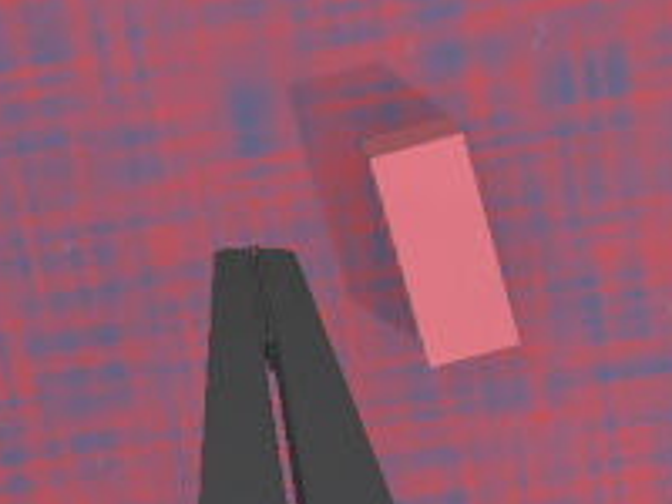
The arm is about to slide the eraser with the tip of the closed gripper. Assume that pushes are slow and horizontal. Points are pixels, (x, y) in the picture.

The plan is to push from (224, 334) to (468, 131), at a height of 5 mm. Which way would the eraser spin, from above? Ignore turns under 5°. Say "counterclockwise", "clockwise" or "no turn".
clockwise
